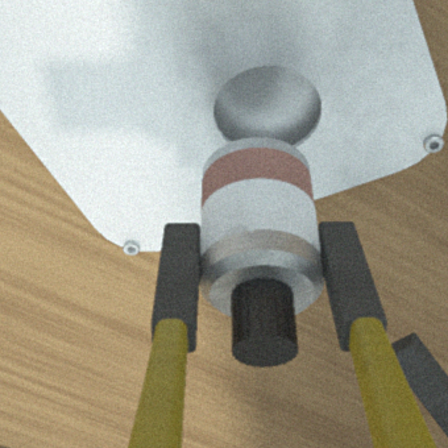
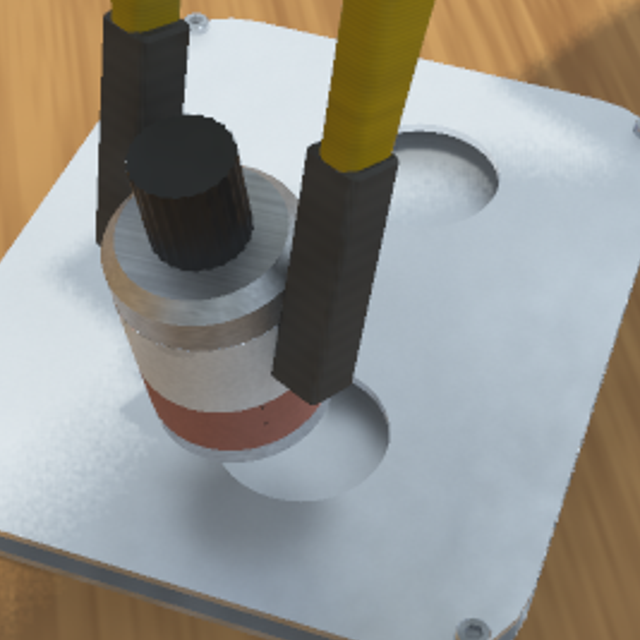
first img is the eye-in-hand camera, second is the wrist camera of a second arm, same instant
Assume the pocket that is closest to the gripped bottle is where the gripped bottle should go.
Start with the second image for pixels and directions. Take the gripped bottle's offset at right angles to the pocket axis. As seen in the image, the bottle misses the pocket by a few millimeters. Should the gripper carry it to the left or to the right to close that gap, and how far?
To the right, 8 mm
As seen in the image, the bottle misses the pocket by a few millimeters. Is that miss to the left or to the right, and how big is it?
To the left, 8 mm
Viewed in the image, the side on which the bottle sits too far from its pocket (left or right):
Left
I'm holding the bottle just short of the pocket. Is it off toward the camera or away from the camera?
It's off toward the camera.
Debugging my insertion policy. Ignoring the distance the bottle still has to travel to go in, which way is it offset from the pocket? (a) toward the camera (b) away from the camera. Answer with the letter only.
a
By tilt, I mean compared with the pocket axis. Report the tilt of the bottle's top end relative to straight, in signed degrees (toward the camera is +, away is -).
+6°
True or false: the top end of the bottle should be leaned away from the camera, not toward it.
True
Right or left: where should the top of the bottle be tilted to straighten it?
right
